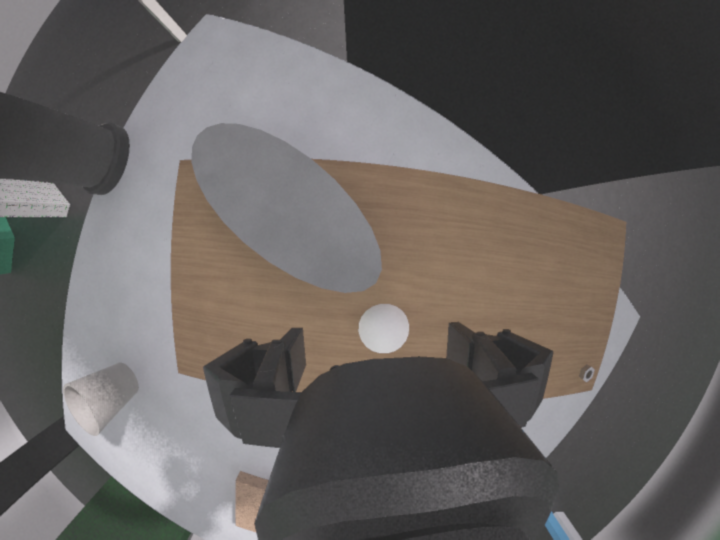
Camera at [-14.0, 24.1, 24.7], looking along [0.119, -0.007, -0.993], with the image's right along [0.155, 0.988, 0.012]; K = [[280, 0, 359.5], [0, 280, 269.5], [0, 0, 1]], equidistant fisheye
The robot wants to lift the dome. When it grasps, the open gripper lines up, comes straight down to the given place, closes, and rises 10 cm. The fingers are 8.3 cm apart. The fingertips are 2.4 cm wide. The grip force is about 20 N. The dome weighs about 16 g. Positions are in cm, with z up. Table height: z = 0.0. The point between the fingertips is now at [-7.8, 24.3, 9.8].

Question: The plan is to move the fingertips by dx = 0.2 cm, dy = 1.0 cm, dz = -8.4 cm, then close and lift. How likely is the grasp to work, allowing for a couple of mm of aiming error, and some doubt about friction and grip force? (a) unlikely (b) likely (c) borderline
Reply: a

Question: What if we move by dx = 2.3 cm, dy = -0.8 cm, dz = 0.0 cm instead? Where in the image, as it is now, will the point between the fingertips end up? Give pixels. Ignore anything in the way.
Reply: [369, 382]

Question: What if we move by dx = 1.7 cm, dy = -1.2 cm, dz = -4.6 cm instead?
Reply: [359, 345]
